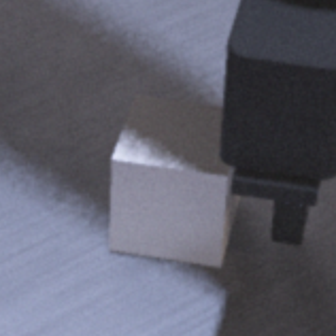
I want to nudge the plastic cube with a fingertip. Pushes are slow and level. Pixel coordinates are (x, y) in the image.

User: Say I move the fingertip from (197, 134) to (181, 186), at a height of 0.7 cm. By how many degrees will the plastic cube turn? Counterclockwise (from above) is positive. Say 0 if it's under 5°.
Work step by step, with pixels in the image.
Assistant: In the image, it goes mostly down.
The center of mass is at (177, 180). Projected to the push's height, it's at (176, 206).
The push's line passes through the center of mass.
Pushing down, through the center of mass, slides it with almost no turn.
Answer: 0
